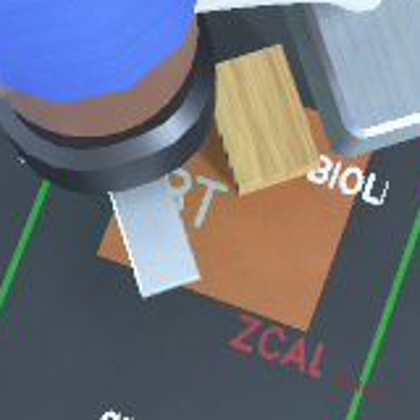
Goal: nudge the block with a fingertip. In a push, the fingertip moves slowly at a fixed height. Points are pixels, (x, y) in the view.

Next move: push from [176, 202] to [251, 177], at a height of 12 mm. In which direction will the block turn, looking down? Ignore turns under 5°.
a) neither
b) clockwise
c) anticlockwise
c

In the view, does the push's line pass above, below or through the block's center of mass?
Below it

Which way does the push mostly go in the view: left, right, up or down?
right
